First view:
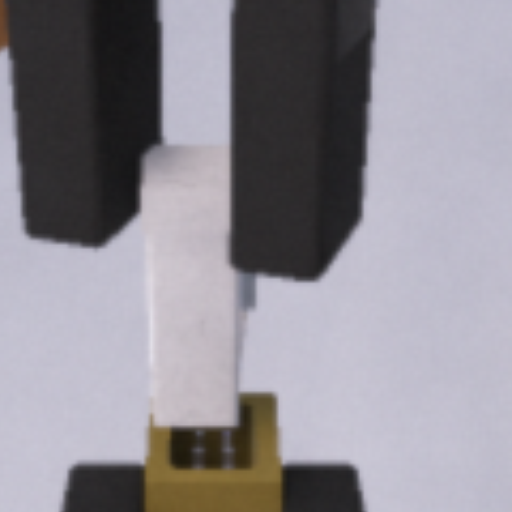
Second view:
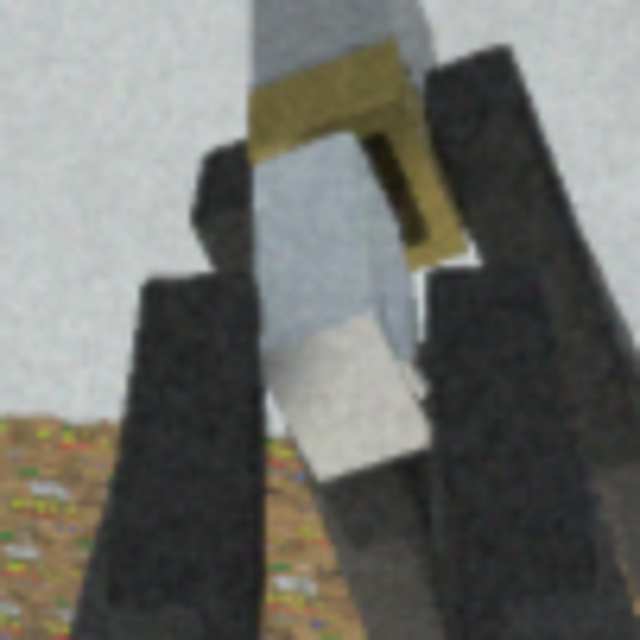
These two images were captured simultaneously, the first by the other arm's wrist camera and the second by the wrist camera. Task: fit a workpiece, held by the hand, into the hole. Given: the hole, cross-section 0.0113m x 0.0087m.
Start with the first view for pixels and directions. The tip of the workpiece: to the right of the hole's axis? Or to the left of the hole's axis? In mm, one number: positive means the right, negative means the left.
-1.7
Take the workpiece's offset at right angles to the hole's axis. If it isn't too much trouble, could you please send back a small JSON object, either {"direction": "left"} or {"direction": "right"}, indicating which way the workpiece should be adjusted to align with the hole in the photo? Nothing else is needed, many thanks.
{"direction": "right"}
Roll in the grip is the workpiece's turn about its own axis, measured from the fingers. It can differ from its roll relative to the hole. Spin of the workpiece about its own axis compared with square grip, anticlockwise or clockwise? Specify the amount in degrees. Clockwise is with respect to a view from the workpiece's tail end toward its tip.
anticlockwise, 21 degrees
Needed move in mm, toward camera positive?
3.0 mm
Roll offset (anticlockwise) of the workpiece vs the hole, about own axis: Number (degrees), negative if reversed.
1
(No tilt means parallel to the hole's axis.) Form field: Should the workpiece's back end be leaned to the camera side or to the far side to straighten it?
The back end should be leaned 5° to the far side.
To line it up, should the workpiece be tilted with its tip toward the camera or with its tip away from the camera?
Tilt it 5° with its tip toward the camera.
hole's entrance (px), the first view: [213, 435]
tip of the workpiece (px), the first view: [196, 394]
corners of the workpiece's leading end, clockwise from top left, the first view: [155, 362], [237, 361], [239, 428], [152, 429]
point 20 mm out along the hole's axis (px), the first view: [213, 256]
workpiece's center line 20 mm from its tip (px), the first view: [193, 221]
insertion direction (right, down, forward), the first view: [0.00, 0.82, 0.57]
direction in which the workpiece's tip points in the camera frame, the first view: [0.00, 0.78, 0.63]
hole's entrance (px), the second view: [359, 203]
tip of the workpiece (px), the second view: [327, 199]
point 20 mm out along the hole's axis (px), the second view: [370, 343]
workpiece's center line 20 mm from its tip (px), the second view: [341, 358]
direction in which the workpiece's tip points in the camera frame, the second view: [-0.06, -0.59, 0.81]
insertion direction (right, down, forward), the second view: [-0.03, -0.52, 0.85]
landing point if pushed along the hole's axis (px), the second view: [326, 181]
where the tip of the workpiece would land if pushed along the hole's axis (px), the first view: [196, 418]
